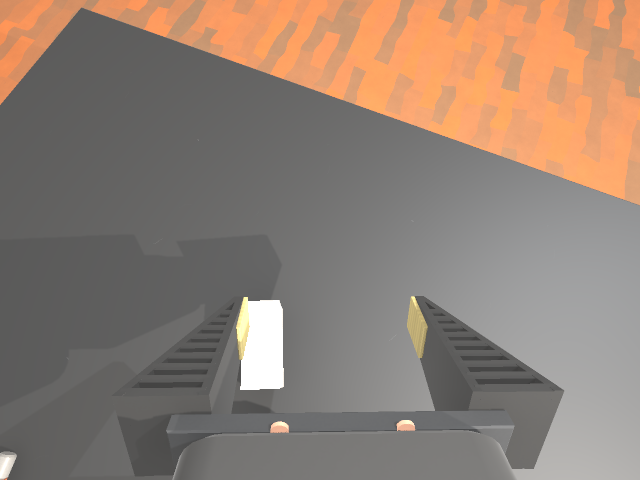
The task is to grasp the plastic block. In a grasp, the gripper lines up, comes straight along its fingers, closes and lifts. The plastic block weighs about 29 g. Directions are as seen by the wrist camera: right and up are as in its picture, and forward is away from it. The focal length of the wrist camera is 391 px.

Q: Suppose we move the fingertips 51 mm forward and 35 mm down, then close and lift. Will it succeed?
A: No

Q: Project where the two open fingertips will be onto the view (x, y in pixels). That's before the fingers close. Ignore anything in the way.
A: (265, 358) and (388, 357)

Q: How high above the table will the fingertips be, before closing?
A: 27 mm

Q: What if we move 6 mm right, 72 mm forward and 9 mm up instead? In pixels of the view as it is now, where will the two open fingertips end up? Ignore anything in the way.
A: (279, 275) and (391, 275)

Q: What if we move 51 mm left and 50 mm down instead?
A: (130, 429) and (291, 427)

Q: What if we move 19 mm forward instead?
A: (256, 304) and (399, 304)

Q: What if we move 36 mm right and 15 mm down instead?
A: (332, 347) and (490, 345)

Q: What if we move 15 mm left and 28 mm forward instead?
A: (228, 301) and (366, 301)

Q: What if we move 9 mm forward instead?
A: (252, 308) and (403, 307)

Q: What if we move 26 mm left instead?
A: (187, 311) and (347, 311)
